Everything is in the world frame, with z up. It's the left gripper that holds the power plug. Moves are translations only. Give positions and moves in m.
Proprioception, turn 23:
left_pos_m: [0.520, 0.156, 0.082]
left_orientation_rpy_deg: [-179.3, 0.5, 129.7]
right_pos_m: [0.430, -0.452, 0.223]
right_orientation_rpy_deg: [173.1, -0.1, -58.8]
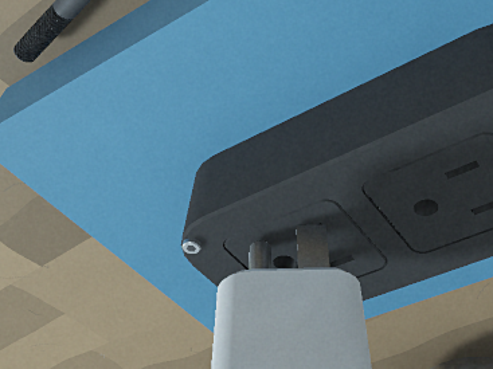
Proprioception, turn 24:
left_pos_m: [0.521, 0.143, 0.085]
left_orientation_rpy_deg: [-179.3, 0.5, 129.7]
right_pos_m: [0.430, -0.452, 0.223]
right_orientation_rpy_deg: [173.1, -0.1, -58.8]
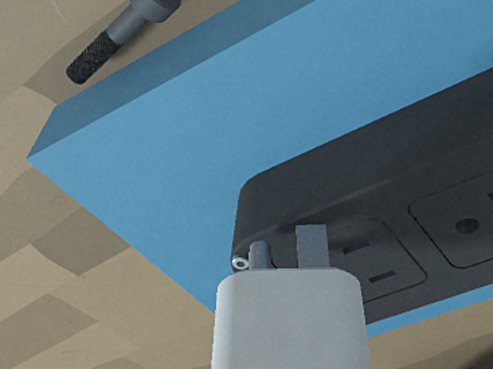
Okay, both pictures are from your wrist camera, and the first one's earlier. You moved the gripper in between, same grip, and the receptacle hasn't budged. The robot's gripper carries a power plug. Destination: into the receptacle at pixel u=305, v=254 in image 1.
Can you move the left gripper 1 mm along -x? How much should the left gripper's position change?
[-0.001, 0.000, 0.000]
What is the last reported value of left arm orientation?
[-179.3, 0.5, 129.7]
